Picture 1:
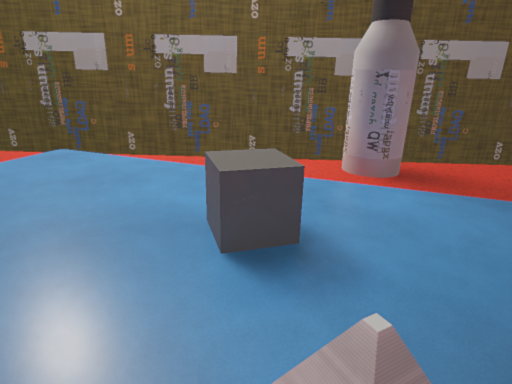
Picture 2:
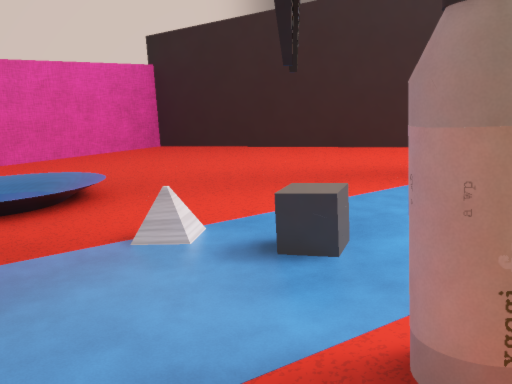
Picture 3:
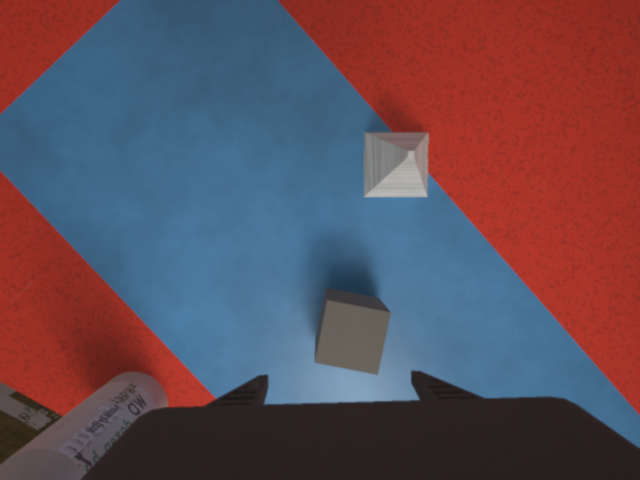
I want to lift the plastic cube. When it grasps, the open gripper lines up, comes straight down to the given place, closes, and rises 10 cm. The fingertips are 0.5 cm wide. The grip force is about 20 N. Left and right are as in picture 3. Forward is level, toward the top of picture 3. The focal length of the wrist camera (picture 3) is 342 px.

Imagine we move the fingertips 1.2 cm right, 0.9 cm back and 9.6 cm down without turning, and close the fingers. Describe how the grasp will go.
It's held firmly, and lifts cleanly.

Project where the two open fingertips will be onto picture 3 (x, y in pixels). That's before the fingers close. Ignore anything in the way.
[307, 326] and [388, 324]

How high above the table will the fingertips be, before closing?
1.3 cm

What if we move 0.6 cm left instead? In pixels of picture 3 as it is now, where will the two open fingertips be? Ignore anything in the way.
[251, 380] and [394, 376]

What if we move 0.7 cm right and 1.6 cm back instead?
[287, 421] and [429, 417]
